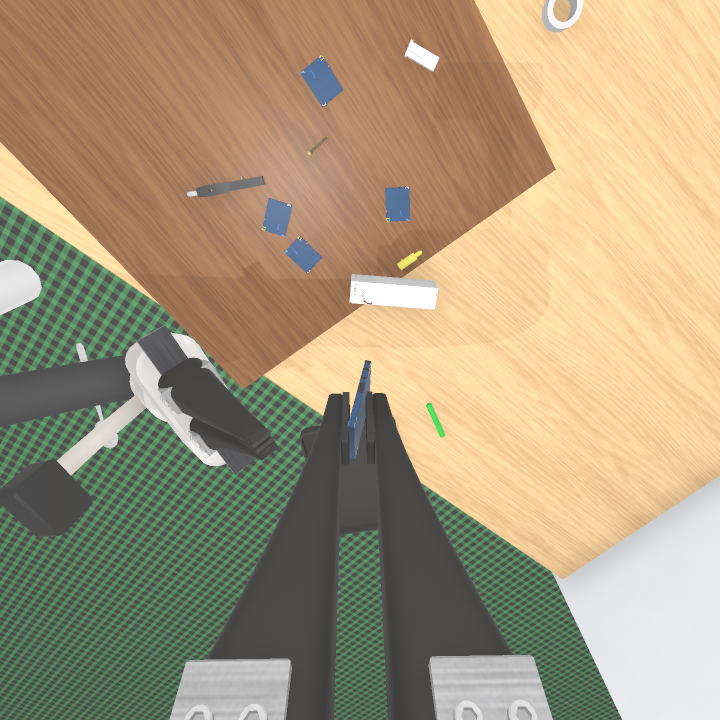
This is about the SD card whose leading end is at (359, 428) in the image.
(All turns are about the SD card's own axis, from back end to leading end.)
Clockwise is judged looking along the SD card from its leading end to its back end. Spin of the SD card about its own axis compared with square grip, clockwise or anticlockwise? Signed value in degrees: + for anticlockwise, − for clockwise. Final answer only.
14

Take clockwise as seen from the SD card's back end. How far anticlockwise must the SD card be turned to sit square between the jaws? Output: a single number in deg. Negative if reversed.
14

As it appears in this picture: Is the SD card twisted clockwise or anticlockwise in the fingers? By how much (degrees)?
clockwise, 14°

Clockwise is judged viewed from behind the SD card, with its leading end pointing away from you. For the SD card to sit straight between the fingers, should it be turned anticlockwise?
yes
